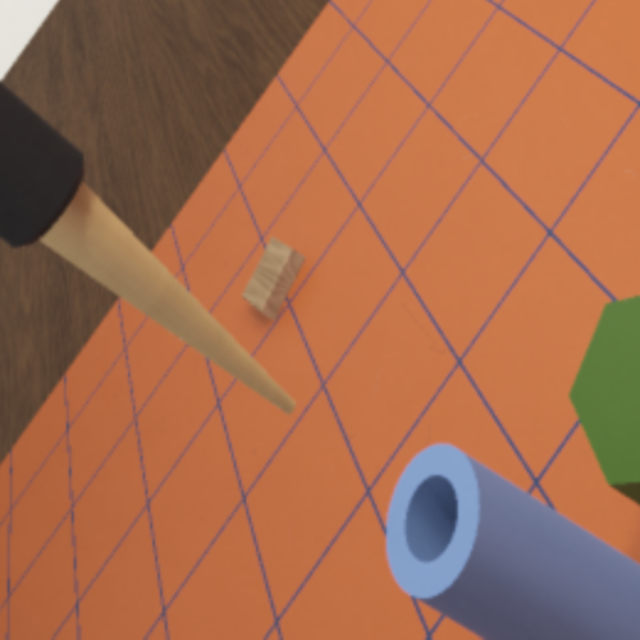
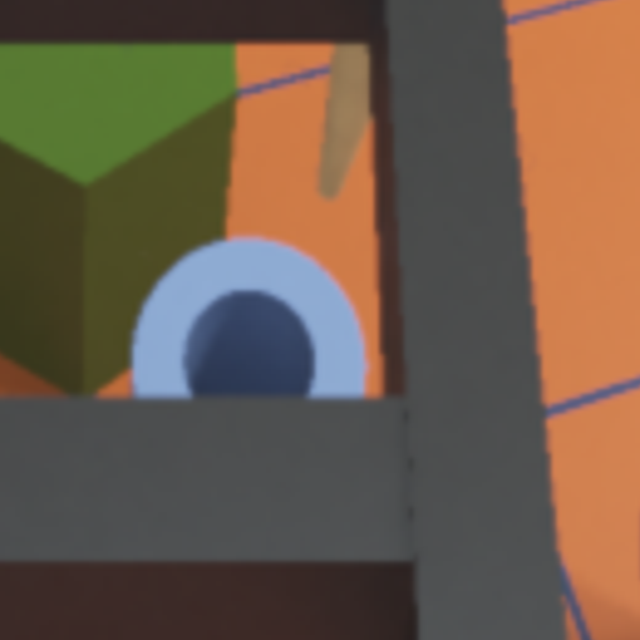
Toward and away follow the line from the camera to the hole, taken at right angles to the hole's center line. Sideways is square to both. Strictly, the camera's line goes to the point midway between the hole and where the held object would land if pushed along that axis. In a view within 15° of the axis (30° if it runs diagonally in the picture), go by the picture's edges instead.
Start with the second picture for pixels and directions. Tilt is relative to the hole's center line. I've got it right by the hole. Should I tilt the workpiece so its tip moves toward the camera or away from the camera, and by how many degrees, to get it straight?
Tip away from the camera, 6.3°
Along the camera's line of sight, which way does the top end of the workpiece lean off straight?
Away from the camera
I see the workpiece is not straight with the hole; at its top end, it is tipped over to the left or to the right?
It is tipped to the right.
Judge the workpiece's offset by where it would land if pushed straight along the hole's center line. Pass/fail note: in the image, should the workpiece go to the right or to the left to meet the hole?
To the left
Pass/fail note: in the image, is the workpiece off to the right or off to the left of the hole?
Off to the right
